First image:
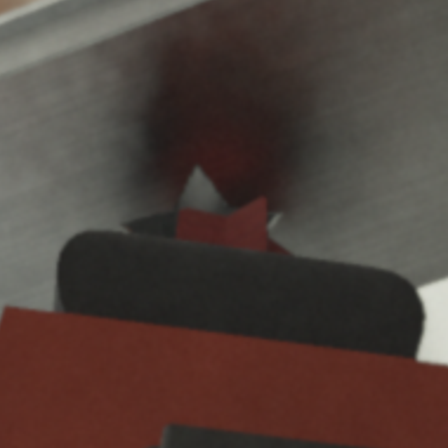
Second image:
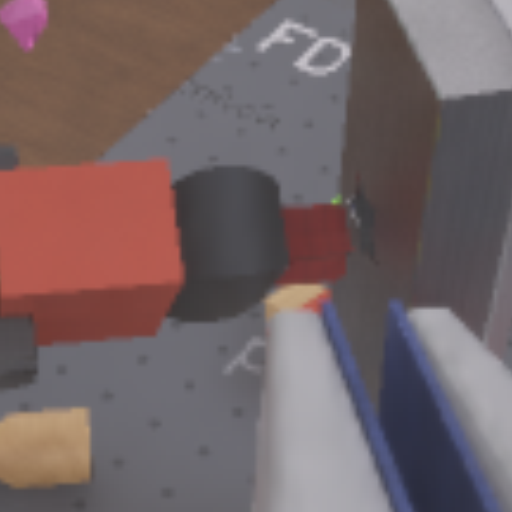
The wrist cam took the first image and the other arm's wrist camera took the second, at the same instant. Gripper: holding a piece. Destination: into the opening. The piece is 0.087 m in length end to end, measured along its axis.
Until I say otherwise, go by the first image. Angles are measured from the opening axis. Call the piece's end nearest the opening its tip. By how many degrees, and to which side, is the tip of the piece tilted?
4° to the right
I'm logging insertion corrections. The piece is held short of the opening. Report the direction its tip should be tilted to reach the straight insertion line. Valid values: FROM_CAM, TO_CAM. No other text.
FROM_CAM
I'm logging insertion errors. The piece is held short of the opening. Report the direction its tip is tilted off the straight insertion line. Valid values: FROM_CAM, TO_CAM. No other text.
TO_CAM
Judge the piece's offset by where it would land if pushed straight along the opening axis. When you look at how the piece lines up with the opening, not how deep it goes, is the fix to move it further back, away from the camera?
Yes
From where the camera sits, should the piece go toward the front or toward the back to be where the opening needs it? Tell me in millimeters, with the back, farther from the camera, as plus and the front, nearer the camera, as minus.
+1 mm
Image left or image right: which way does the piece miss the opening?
Image right
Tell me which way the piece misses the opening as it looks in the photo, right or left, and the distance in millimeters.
Right, 4 millimeters
